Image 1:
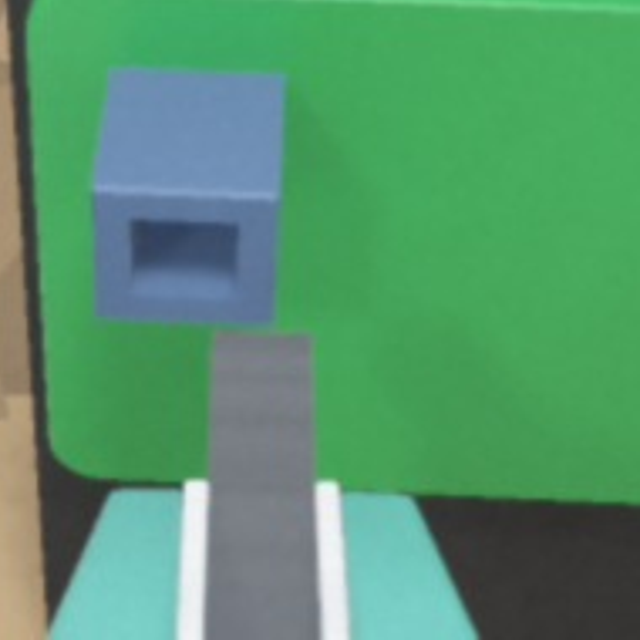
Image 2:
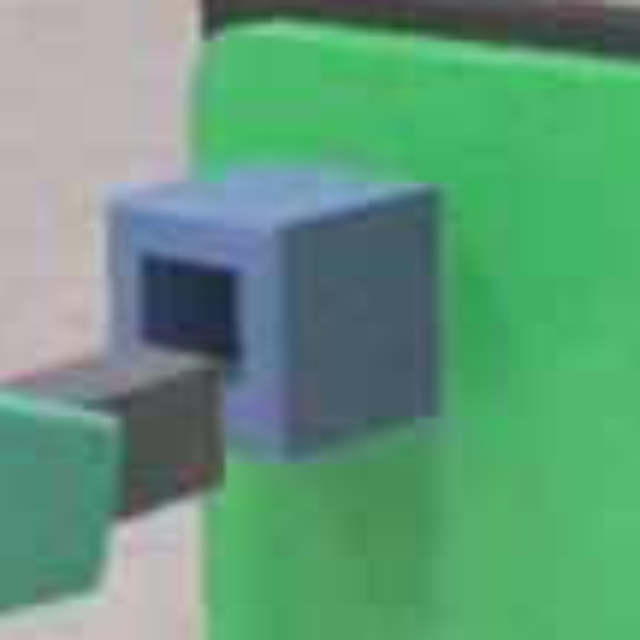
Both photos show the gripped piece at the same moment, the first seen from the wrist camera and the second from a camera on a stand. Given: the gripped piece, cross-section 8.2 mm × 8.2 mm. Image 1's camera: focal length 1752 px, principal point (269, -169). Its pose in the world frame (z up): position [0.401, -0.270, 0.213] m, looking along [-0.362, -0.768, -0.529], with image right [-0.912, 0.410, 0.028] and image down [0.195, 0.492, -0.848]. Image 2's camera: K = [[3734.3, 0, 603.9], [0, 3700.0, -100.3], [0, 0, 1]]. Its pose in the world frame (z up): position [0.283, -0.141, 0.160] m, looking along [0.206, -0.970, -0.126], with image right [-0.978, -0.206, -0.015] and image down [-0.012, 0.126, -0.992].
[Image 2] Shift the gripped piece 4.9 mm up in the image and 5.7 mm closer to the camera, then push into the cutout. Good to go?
No. That move goes the wrong way. Move the gripped piece 4.9 mm up in the image and 5.7 mm farther from the camera. Then slide it straight in.
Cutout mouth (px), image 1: (184, 260)
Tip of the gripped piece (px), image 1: (260, 362)
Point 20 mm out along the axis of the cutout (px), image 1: (164, 451)
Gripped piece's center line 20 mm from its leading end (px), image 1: (259, 578)
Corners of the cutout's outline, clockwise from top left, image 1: (130, 219), (238, 223), (236, 300), (131, 296)
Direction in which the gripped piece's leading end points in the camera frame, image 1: [0.00, -0.54, 0.84]
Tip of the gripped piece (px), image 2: (177, 412)
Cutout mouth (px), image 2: (190, 329)
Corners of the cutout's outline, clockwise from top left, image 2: (138, 252), (239, 269), (243, 407), (142, 387)
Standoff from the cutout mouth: 8.5 mm
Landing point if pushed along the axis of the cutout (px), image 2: (268, 384)
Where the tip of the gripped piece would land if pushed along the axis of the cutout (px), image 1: (263, 286)

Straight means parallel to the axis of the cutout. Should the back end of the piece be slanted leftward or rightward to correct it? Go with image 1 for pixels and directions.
It should be slanted leftward.

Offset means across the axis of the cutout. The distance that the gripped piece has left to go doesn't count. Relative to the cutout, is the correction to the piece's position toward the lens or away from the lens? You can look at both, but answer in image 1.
Toward the lens

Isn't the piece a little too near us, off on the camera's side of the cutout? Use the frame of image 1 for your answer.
No

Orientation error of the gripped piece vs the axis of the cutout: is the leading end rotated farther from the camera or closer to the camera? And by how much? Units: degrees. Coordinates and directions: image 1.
Closer, 1°
